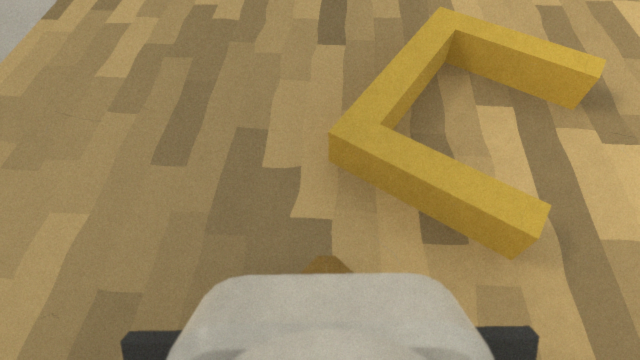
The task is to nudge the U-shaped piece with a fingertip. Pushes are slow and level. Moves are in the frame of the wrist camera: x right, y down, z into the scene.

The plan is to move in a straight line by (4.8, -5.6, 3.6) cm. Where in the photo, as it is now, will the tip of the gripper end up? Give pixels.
(410, 151)

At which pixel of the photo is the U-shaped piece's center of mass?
(446, 100)

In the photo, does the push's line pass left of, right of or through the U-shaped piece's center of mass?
Through it

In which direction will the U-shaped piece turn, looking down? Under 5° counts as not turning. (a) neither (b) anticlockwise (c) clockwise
a
